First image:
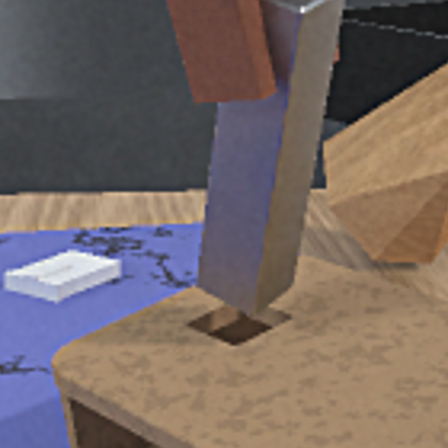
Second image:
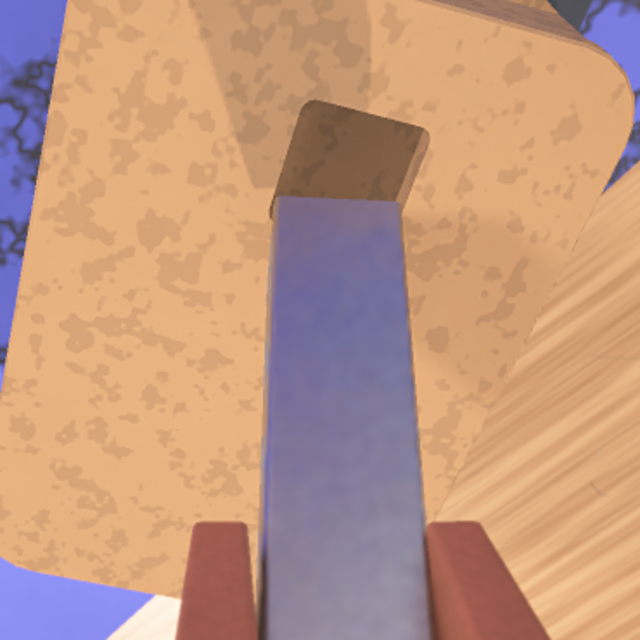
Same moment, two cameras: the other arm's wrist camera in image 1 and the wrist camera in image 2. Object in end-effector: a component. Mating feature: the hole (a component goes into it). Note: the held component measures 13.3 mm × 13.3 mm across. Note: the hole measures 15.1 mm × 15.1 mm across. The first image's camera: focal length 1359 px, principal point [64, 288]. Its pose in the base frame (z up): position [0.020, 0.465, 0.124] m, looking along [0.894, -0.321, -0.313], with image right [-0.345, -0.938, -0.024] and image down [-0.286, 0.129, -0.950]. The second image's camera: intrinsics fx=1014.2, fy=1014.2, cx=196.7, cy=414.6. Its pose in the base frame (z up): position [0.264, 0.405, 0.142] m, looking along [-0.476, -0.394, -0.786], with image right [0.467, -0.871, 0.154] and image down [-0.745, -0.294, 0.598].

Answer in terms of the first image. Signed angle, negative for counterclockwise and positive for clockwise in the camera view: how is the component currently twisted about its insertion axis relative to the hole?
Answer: -13°

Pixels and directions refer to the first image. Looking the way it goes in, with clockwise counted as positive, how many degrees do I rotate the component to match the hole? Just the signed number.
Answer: +13

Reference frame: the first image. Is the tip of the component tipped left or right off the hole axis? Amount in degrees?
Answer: 12° left

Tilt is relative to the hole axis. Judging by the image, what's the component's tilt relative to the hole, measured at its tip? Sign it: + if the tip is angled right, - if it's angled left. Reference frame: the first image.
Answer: -12°

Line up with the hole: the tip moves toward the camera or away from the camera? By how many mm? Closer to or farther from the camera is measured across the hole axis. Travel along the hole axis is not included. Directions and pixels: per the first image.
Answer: 4 mm away

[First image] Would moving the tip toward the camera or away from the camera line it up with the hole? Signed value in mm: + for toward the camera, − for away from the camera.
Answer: -4

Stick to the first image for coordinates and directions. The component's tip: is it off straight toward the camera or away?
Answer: Away, by 14°.

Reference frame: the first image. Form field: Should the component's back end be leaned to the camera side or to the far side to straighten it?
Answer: The back end should be leaned 14° to the far side.

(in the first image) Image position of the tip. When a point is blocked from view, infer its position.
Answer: [244, 287]

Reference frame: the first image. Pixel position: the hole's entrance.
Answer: [239, 320]

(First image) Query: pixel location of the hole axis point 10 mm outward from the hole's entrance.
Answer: [233, 272]

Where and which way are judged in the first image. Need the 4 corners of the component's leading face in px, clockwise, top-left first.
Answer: [197, 287], [236, 259], [290, 286], [252, 317]

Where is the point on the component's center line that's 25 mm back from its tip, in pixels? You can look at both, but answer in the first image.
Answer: [261, 173]

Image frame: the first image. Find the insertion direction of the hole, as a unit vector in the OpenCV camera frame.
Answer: [0.16, 0.90, 0.40]

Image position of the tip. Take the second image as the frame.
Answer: [331, 242]

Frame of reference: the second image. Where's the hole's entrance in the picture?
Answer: [347, 177]

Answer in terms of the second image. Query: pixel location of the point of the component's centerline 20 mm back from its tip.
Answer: [333, 384]

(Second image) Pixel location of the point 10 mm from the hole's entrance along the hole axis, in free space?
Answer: [358, 212]

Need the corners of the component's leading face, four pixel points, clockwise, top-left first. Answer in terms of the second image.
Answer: [279, 196], [396, 202], [379, 284], [271, 278]

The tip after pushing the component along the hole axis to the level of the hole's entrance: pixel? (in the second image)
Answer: [323, 209]

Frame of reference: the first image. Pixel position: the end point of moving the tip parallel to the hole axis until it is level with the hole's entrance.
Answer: [249, 329]
